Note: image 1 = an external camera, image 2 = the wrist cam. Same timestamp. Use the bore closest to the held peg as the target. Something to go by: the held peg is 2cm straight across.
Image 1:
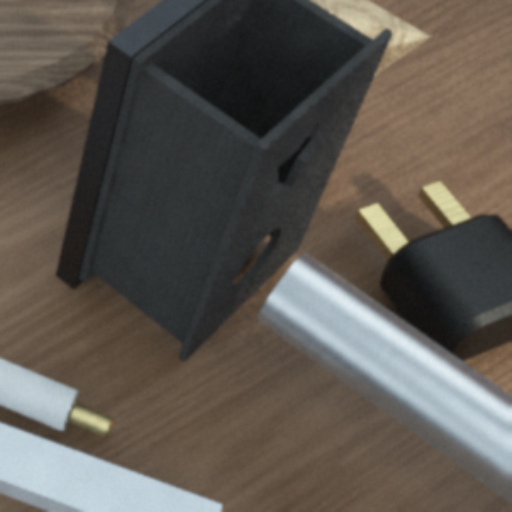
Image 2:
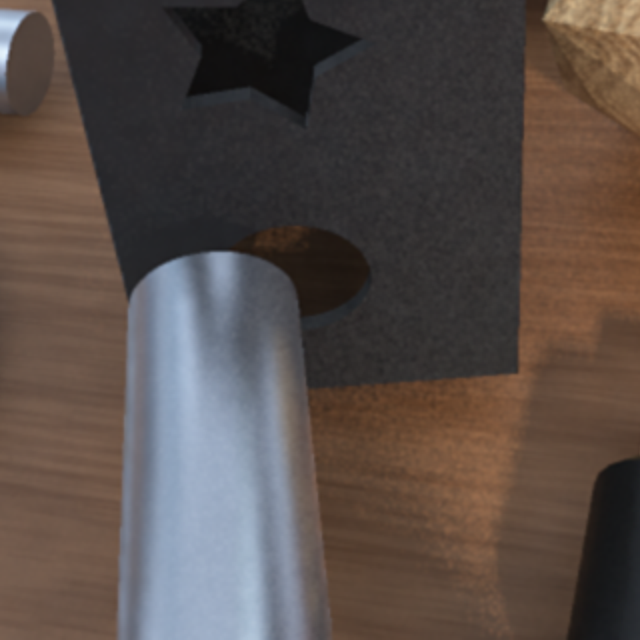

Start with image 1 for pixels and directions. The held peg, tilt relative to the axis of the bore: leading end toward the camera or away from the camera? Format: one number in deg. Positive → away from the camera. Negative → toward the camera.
-5
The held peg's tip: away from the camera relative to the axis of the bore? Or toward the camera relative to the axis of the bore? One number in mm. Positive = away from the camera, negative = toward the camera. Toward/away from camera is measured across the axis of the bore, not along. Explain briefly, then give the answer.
Image 1: leading end at (281, 285), bore at (256, 260)
Image 2: leading end at (213, 306), bore at (293, 280)
Let g be the gap along the axis, d the offset away from image 1's camera, and s the offset downward in image 1
s ≈ 1.3 mm
In image 1 it looks 8.2 mm out along the axis: 0.98 g + 0.2 d = 8.2
In image 2 it looks -9.6 mm across the axis (right is positive): 0.67 d - 0.74 s = -9.6
Solving: g = 11.0 mm, d = -12.9 mm
Answer: -12.9
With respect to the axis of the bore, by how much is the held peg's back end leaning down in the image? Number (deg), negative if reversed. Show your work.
Leading end at (281, 285)
50 mm back along its center line: (464, 415)
If it were straight, that would be at (461, 419)
The difference has a component of 4.9 px up in the image
At about 4.39 px/mm, that's 4.9 / 4.39 = 1.1 mm
Its back end leans asin(1.1 / 50) = 1° that way, so its leading end points down in the image
Answer: -1
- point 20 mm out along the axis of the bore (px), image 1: (321, 309)
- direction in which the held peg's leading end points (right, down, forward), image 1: [-0.77, -0.55, 0.33]
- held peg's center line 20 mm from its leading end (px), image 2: (219, 468)
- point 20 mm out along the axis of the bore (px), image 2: (294, 417)
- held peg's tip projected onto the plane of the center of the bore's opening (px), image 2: (217, 235)
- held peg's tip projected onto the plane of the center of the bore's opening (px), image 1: (244, 258)
